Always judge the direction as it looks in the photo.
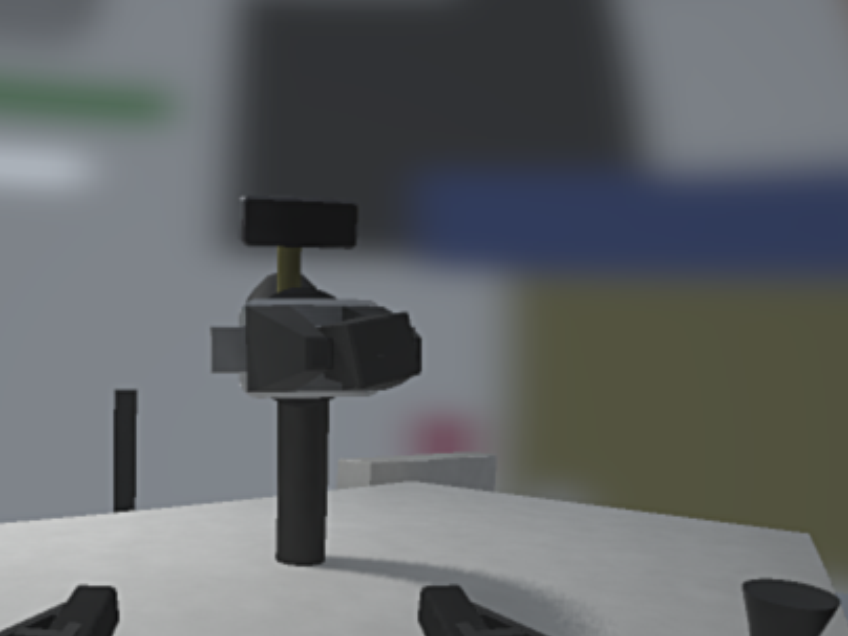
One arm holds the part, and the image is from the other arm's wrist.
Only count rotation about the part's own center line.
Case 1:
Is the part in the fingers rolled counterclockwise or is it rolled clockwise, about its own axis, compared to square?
Counterclockwise
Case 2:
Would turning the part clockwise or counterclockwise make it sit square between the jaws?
Clockwise
